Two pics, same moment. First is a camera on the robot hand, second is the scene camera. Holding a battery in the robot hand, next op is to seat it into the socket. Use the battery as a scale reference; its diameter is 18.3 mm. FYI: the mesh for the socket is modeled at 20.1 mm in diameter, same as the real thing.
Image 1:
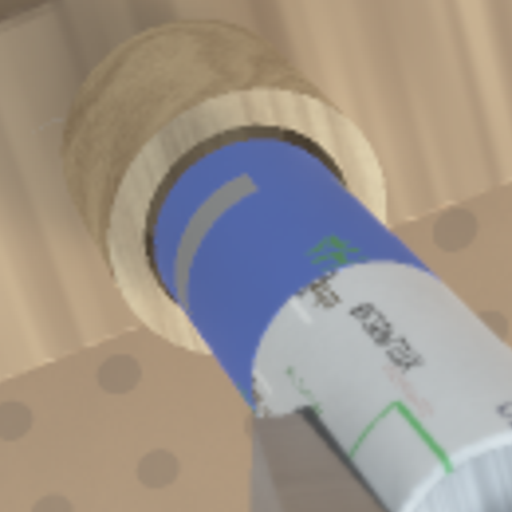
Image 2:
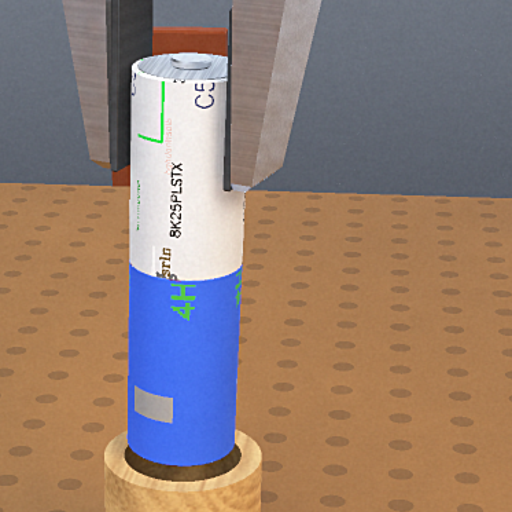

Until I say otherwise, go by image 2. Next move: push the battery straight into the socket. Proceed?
Yes. It's lined up and straight, so push it straight in.
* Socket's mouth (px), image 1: [247, 226]
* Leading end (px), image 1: [248, 231]
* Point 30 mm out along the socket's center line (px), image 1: [336, 345]
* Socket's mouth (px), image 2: [182, 454]
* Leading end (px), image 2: [180, 442]
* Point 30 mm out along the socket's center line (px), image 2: [182, 289]
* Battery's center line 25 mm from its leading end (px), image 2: [184, 306]
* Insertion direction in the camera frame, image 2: [0.02, 0.92, 0.38]
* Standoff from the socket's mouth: 2.1 mm
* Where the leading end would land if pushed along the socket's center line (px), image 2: [180, 452]
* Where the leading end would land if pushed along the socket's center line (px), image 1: [242, 224]
